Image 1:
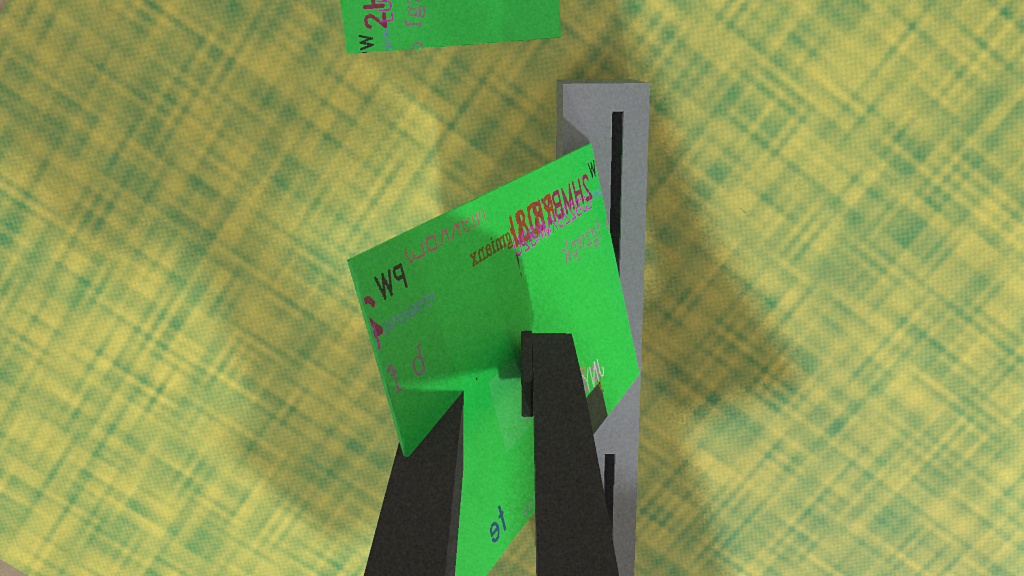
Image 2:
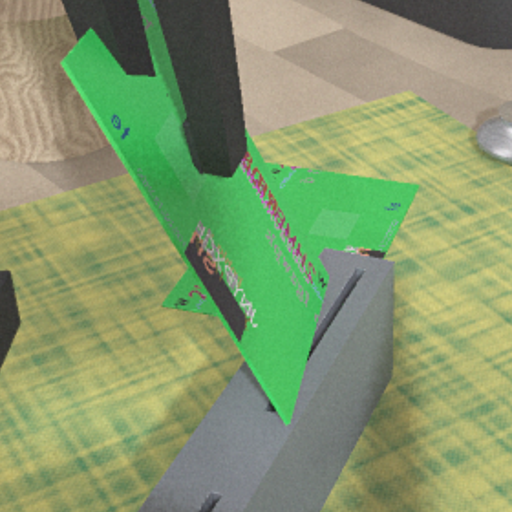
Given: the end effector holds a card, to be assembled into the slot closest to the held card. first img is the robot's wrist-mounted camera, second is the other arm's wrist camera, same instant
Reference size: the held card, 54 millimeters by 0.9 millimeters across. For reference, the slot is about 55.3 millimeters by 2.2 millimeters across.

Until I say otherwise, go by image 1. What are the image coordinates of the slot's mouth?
(614, 238)
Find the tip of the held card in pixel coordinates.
(614, 262)
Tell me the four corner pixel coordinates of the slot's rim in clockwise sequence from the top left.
(612, 112), (622, 112), (617, 355), (607, 355)
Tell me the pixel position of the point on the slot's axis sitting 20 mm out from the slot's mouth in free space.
(625, 259)
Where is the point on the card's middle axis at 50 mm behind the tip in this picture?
(517, 347)
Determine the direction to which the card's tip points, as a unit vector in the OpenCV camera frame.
[0.44, -0.31, 0.84]
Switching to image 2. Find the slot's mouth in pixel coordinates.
(318, 333)
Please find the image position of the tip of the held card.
(310, 345)
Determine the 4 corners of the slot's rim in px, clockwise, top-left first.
(356, 268), (364, 270), (274, 411), (264, 409)
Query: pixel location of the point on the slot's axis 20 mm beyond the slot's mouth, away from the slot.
(317, 260)
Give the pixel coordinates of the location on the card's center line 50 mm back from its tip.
(200, 159)
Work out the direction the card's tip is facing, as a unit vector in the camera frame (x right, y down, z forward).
[0.43, 0.81, 0.41]
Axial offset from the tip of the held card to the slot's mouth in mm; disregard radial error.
1 mm
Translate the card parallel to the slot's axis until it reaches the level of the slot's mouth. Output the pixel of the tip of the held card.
(310, 347)
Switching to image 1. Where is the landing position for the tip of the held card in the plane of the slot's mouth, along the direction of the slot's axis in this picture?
(614, 261)
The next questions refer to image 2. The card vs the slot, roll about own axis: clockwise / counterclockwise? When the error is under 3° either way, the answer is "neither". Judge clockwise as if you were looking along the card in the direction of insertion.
Counterclockwise
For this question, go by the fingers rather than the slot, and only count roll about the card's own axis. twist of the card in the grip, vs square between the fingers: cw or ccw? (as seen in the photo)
ccw
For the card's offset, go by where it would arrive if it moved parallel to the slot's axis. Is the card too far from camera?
No
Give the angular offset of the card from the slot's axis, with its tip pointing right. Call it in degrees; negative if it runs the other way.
25
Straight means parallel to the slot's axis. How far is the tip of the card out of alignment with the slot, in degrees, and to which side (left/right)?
25 degrees, right
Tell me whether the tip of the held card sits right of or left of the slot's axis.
Left
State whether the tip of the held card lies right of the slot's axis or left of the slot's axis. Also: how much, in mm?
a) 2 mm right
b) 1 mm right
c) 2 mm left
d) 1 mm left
c
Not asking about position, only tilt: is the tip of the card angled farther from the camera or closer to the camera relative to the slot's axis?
Closer
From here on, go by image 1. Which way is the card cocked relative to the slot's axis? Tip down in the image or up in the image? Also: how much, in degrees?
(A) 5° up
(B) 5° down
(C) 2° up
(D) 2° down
A
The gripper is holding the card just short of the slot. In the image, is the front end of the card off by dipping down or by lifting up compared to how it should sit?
up
